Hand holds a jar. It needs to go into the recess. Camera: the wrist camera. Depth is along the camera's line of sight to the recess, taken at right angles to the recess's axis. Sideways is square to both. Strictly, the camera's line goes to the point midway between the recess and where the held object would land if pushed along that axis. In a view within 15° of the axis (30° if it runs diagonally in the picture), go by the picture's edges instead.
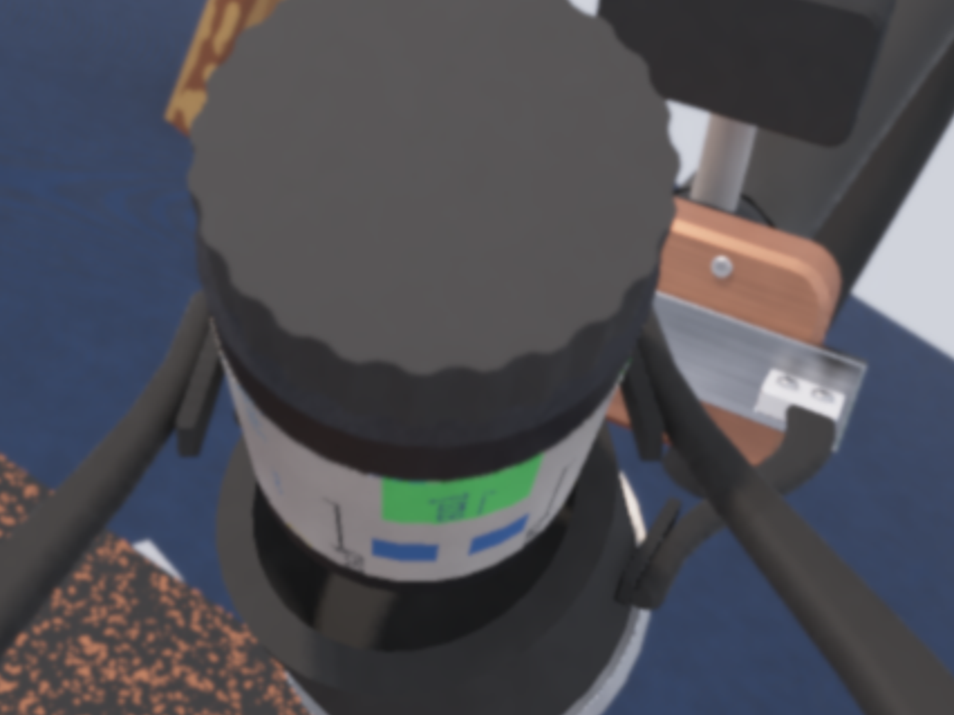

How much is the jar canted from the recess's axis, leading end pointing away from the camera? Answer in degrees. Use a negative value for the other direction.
16
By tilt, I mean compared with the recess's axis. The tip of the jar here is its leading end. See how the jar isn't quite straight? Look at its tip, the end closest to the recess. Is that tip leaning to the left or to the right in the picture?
Left
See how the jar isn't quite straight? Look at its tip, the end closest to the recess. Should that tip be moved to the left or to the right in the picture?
Right
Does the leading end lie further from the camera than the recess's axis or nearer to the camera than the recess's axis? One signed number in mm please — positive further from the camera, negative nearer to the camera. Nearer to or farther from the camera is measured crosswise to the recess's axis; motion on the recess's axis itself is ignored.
0
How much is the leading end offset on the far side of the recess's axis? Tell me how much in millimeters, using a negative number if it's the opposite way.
0
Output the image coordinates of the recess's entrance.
x=410, y=483
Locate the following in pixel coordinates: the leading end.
x=415, y=429
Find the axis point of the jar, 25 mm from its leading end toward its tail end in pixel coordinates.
x=420, y=359
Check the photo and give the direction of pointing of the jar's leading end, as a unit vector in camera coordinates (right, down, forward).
[-0.04, 0.52, 0.85]
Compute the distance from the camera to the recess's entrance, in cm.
18.1 cm
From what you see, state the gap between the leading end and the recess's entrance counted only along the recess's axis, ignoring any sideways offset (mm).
12
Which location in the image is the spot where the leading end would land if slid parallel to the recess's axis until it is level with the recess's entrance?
x=434, y=467
